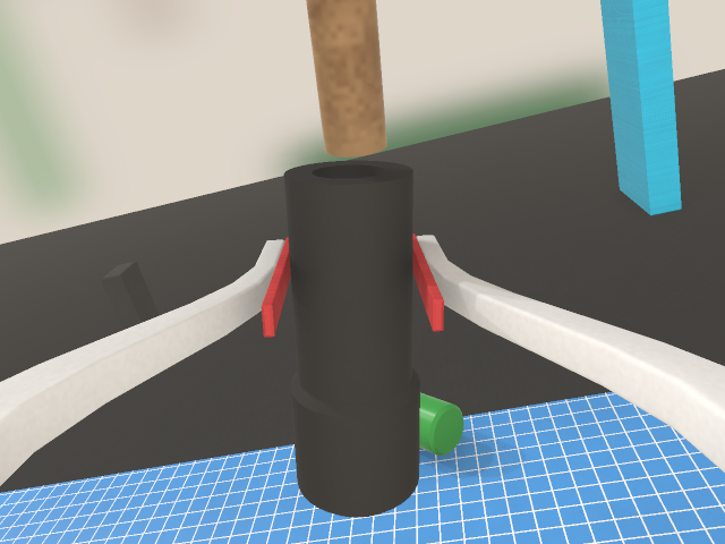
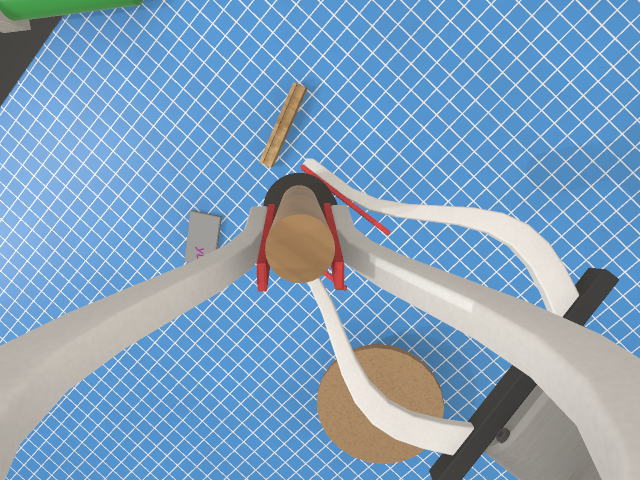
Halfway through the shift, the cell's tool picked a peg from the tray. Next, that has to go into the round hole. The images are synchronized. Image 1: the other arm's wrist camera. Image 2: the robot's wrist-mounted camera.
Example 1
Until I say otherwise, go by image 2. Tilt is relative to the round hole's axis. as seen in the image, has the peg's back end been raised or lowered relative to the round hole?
it's been lowered.
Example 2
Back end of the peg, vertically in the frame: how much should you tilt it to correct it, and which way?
8°, up
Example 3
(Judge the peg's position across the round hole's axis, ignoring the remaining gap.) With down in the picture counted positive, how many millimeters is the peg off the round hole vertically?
-1.5 mm
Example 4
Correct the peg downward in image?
Yes
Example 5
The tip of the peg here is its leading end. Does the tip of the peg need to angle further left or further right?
Further right
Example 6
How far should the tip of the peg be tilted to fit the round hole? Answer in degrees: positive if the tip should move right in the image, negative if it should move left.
+4°
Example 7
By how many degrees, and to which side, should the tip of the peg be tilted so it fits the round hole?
4° to the right
